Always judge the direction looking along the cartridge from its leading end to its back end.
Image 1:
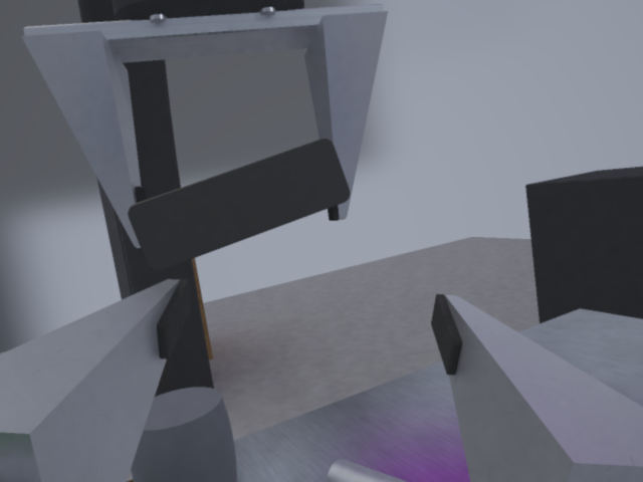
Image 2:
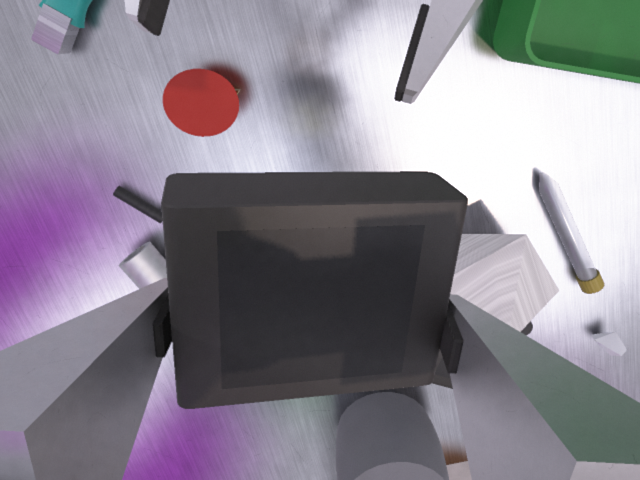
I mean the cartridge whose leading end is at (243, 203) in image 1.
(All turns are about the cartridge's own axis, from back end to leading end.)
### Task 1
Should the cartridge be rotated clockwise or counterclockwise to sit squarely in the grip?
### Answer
clockwise
